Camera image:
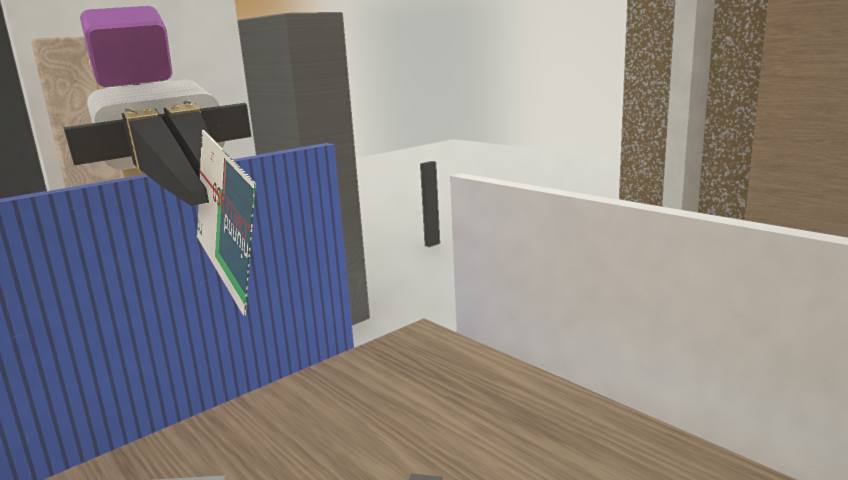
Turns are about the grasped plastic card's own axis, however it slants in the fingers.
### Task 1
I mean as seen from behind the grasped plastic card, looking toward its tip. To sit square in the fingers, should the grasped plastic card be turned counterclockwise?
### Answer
no
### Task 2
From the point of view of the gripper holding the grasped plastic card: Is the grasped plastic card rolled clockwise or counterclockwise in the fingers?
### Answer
counterclockwise
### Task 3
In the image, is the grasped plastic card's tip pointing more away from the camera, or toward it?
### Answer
toward
